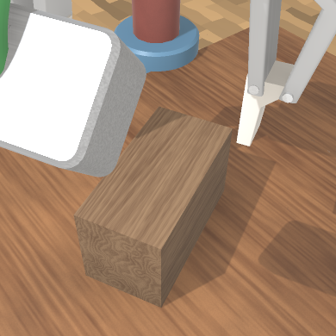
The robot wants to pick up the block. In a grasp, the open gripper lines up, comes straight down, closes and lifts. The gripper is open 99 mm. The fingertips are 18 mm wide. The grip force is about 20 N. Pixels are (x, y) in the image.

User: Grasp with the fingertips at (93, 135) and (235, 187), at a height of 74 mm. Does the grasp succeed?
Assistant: No
